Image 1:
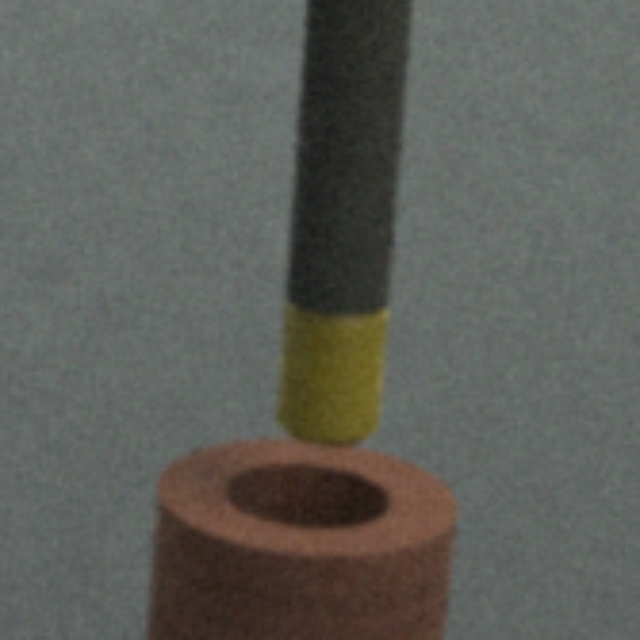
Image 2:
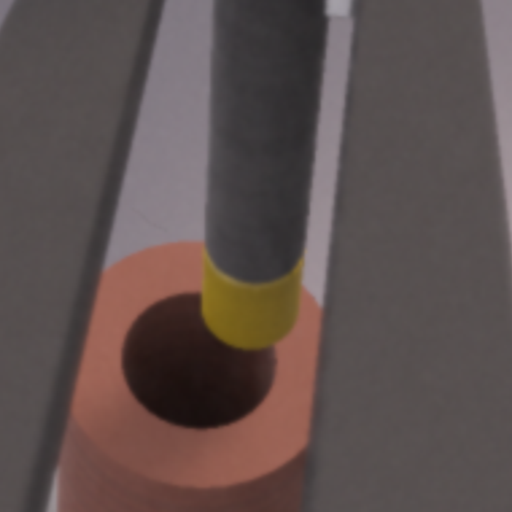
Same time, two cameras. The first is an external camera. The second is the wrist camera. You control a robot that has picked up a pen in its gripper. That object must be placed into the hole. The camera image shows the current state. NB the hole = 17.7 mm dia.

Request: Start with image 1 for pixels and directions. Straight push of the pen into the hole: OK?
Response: Not yet. Swing the pen's back end 2 degrees toward the camera, pivoting on its leading end. Move the pen 5.0 mm away from the camera. Then slide it straight in.
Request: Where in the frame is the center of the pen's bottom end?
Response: (326, 431)
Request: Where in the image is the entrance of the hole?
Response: (307, 495)
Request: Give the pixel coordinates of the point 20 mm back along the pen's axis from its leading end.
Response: (340, 249)
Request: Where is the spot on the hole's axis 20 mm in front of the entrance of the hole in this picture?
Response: (323, 319)
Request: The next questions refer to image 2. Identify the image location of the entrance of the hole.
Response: (199, 359)
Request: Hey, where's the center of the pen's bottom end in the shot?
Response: (250, 310)
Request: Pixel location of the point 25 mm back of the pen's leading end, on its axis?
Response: (259, 183)
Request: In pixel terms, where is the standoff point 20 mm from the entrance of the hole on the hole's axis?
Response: (210, 264)
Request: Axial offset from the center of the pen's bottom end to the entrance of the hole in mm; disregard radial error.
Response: 9.4 mm
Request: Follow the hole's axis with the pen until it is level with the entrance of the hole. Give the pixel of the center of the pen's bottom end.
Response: (243, 354)
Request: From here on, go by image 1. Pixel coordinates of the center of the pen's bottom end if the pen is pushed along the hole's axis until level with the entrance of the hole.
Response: (319, 515)
